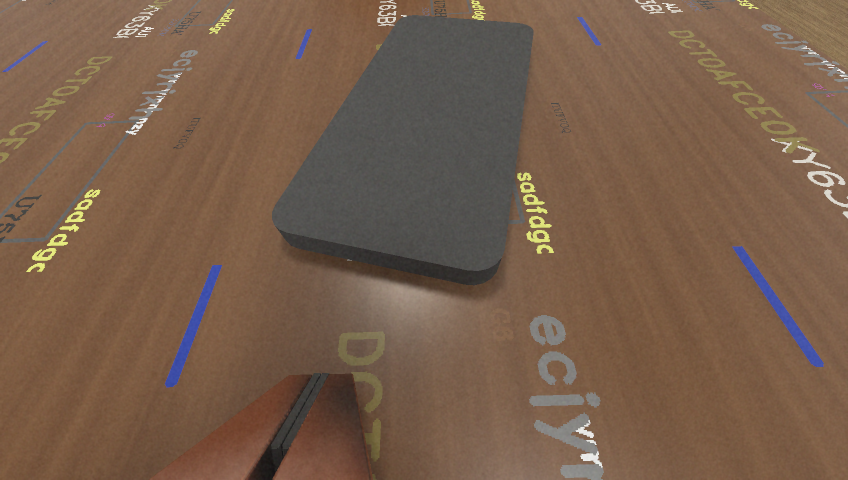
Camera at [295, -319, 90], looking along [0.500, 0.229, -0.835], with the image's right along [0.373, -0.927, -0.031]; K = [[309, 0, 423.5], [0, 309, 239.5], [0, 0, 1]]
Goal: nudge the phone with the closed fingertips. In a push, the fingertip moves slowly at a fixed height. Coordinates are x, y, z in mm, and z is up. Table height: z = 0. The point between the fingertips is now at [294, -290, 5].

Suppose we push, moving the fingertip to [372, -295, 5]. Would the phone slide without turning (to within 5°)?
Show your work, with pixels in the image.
The push goes from [324, 397] to [448, 185].
In the image, it goes mostly up.
The center of mass is at [434, 108].
The push's line passes right of the center of mass.
Pushing up, right of the center of mass, turns it counterclockwise.
Answer: No

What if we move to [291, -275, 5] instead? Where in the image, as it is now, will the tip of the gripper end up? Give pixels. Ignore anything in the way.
[268, 385]

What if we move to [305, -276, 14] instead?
[288, 326]

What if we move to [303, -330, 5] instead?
[487, 429]
